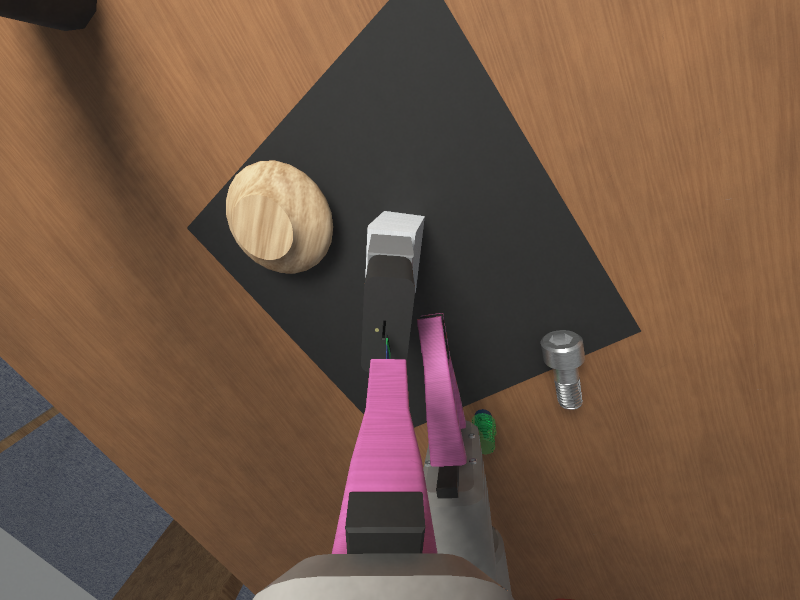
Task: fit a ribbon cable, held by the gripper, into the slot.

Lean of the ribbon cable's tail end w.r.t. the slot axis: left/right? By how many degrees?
0 deg

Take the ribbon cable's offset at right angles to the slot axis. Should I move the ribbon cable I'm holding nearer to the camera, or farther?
I should move it nearer.

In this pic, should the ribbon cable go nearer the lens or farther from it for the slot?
Nearer
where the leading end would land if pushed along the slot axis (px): (388, 340)

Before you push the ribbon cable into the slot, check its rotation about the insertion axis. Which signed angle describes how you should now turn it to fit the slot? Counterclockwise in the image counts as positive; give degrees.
-13°

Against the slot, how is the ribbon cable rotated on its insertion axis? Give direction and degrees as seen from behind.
Anticlockwise 13°

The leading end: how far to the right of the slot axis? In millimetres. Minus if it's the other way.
2.4

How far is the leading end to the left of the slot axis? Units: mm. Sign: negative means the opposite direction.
-2.4

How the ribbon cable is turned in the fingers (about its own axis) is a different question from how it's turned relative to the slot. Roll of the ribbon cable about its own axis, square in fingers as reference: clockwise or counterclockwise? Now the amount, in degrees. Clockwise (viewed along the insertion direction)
counterclockwise, 10 deg

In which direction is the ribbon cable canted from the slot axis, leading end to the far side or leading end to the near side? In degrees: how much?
0 deg
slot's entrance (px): (384, 330)
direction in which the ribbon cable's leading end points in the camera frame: [-0.02, -0.46, 0.89]
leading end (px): (388, 341)
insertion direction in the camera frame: [-0.02, -0.46, 0.89]
